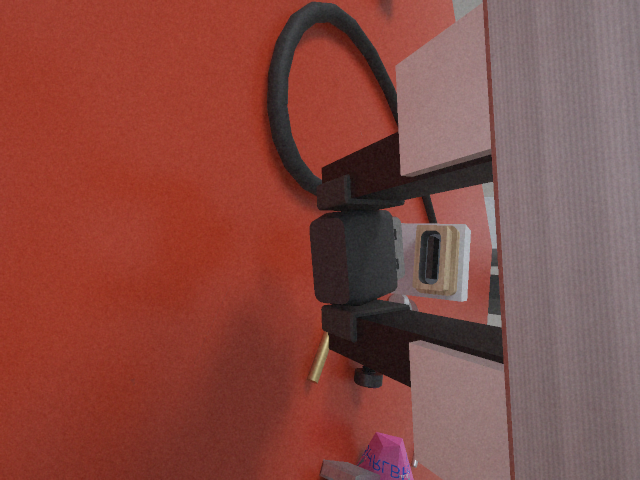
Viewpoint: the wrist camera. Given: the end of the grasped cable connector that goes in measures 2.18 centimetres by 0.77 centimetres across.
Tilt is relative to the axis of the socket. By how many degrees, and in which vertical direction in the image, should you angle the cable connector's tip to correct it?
11° down

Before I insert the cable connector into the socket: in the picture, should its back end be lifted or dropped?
Lifted

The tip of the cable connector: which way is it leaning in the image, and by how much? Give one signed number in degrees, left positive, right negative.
-9°

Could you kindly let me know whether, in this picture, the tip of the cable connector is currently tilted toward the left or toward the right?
The tip is tilted toward the right.

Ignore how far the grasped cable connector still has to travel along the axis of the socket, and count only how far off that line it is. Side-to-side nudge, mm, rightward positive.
5.8 mm

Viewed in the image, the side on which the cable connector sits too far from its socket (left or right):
Left

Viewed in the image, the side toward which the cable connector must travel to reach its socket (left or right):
Right

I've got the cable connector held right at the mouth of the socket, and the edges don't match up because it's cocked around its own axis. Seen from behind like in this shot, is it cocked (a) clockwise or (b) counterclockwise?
b

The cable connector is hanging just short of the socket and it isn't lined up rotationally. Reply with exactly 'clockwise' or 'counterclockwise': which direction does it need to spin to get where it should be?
clockwise

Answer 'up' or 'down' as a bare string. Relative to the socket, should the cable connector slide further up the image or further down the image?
down

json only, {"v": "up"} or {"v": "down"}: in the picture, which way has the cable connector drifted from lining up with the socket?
{"v": "up"}
